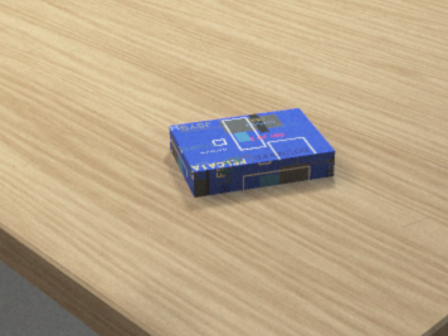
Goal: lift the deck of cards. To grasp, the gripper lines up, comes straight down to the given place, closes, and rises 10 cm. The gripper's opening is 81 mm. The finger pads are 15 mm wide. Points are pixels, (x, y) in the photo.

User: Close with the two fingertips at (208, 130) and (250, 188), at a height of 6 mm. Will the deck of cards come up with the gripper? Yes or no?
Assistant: Yes
